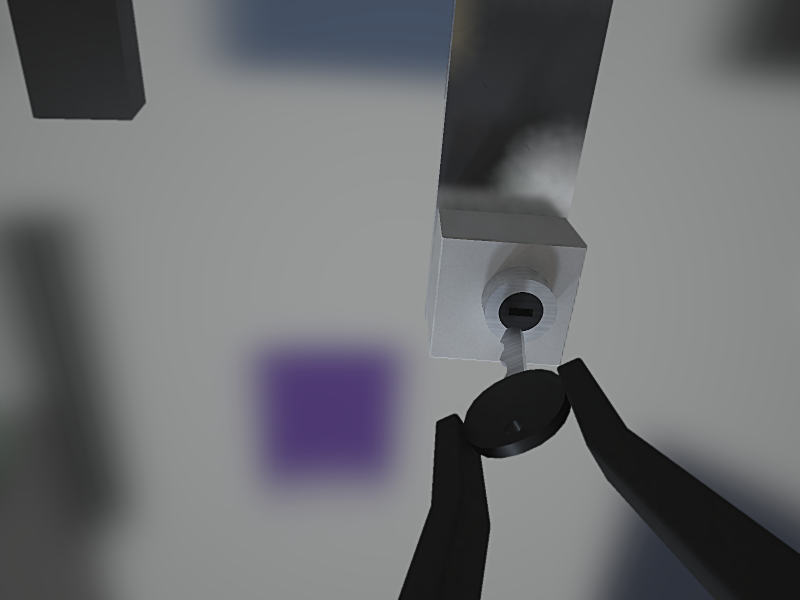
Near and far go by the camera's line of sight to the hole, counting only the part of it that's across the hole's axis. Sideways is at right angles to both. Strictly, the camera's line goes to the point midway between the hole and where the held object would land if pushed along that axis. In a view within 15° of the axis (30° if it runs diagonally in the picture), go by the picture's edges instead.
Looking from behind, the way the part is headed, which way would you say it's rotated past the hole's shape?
Counterclockwise.

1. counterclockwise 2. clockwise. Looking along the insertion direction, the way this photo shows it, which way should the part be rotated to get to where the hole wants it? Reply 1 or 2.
2

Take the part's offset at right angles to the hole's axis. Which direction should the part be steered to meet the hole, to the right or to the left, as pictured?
It should be steered to the right.

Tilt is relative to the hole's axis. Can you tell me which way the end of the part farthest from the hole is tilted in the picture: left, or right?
Left

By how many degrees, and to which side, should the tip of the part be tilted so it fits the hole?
7° to the left

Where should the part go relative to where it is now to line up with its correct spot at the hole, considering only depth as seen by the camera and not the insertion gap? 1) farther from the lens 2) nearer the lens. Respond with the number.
2
